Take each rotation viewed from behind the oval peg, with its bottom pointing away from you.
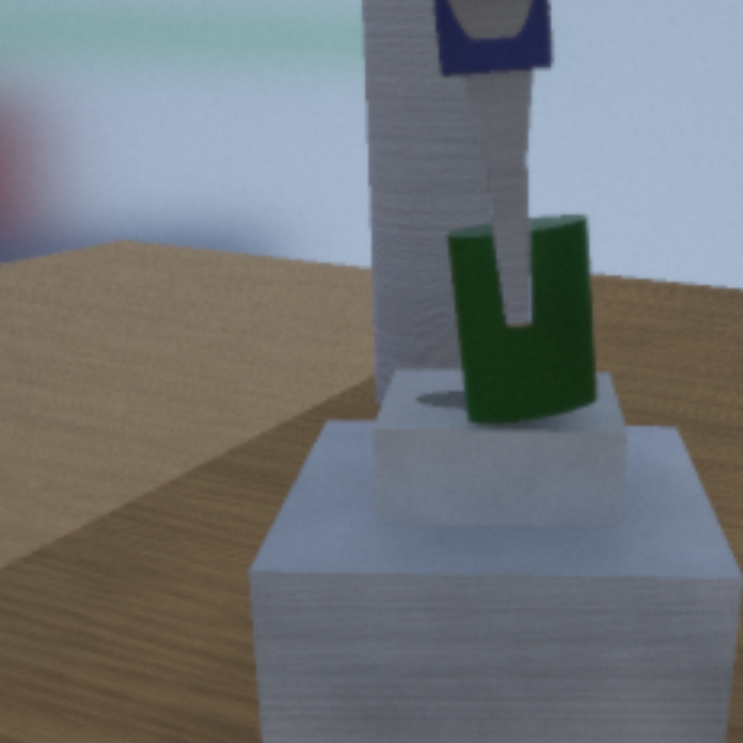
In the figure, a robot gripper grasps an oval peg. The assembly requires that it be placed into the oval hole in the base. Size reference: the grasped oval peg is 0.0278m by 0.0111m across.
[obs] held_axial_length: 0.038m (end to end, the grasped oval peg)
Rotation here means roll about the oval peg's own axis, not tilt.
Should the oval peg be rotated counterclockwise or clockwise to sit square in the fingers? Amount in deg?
15° clockwise
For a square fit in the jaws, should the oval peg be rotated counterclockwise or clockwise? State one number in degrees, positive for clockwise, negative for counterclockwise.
15
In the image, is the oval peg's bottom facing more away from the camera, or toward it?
Away
